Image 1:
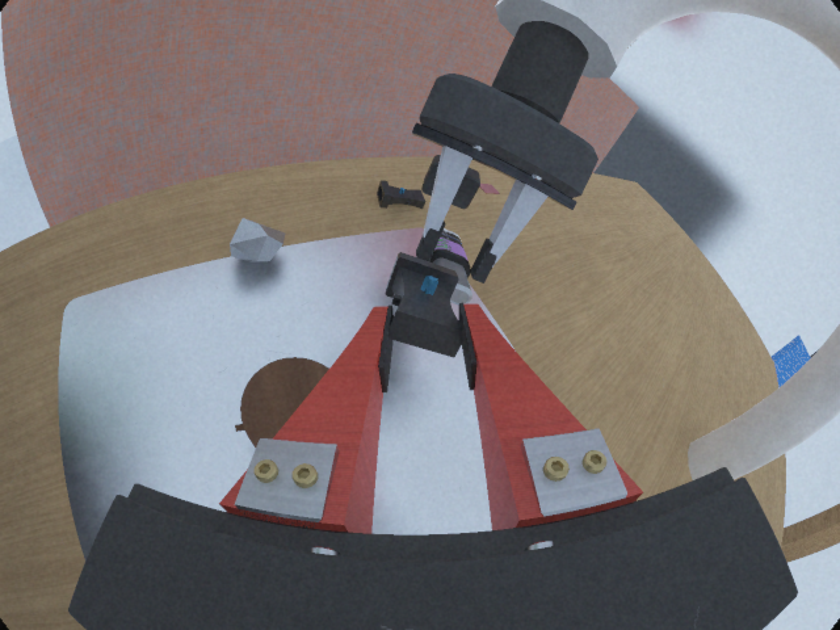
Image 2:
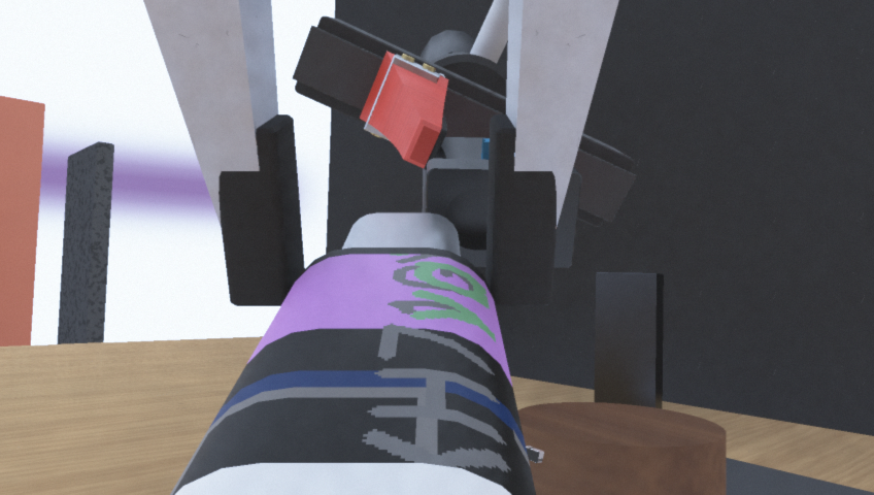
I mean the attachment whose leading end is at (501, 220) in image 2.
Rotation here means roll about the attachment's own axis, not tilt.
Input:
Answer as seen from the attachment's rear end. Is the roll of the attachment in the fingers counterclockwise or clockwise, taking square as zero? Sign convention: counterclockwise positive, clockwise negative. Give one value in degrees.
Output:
-23
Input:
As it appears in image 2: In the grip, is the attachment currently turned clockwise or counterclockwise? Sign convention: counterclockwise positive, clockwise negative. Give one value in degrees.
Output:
23
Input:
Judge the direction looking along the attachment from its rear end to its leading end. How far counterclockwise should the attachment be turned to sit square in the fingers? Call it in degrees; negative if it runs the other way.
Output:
23
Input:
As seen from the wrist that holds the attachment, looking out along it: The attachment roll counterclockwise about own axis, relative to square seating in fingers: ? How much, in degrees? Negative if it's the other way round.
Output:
-23
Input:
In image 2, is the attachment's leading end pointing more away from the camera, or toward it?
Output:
toward
